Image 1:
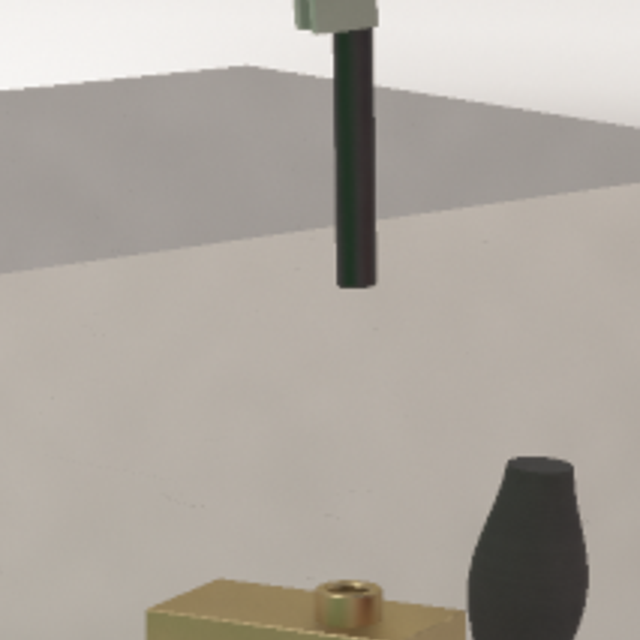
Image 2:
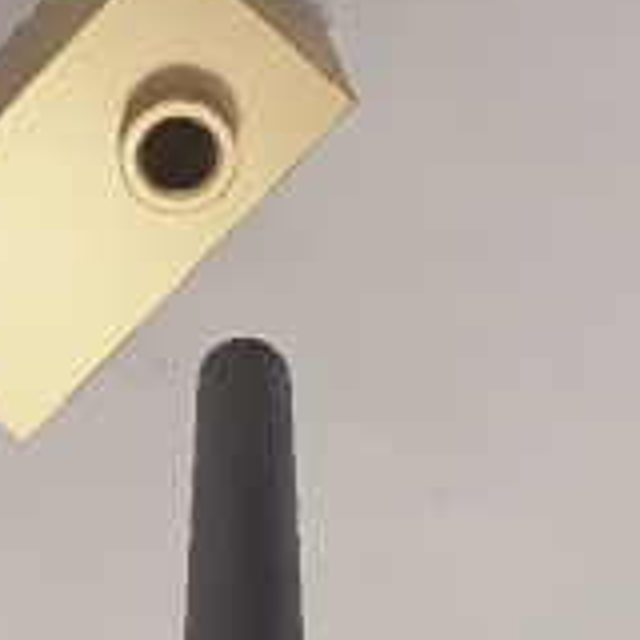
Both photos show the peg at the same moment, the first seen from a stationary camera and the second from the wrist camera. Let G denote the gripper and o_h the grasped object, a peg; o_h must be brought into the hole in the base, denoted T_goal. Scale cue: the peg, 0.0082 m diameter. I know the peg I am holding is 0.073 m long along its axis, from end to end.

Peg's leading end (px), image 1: (356, 286)
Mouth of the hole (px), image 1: (348, 587)
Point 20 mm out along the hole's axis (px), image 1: (348, 497)
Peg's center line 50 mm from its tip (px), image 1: (353, 41)
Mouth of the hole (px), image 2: (179, 158)
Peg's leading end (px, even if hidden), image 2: (244, 378)
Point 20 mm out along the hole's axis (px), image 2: (186, 214)
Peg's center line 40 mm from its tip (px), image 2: (244, 610)
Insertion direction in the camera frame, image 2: [0.00, -0.31, 0.95]
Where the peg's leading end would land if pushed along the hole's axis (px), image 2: (205, 152)
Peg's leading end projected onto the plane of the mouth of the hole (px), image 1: (355, 591)
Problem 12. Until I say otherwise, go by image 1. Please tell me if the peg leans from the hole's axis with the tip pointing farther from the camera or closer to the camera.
Closer
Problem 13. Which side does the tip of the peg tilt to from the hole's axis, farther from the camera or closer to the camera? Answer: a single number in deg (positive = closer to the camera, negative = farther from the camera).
+4
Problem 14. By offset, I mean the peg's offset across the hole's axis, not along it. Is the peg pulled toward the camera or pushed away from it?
pulled
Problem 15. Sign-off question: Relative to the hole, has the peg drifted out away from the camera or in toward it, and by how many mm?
In toward the camera, 2.8 mm
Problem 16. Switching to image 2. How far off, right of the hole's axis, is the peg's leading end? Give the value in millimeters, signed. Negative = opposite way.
+3.1
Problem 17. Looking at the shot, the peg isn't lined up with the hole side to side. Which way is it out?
Right
